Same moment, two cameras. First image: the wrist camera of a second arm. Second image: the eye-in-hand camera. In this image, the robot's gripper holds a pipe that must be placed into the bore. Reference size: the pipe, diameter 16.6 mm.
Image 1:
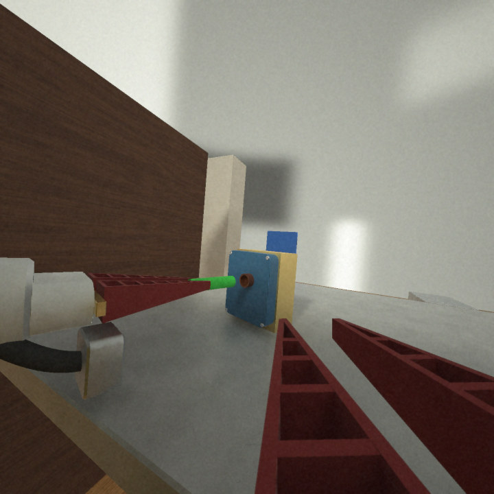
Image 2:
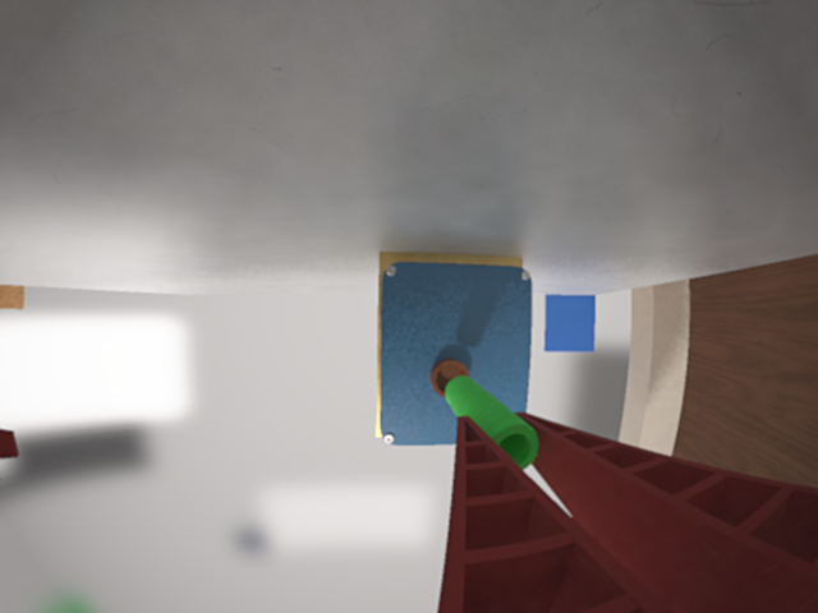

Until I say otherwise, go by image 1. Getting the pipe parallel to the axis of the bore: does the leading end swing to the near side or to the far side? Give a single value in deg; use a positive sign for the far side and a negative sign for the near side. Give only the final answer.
0
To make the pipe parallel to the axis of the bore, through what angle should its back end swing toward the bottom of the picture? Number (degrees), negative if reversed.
0
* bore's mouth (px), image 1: (244, 280)
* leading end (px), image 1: (231, 281)
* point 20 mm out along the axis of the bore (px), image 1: (234, 281)
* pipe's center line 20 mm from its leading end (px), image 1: (221, 282)
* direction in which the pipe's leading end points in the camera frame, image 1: [0.69, 0.05, 0.72]
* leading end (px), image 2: (461, 392)
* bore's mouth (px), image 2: (451, 379)
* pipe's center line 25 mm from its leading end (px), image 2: (474, 407)
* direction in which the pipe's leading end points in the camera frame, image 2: [-0.03, 0.01, 1.00]
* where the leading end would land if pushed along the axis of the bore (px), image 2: (452, 381)
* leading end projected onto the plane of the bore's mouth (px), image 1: (244, 280)
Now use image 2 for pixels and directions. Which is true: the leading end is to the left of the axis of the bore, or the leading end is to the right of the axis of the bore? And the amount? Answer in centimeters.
0.05 cm right
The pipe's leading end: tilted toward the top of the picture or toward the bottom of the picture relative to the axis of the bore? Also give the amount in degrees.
0°
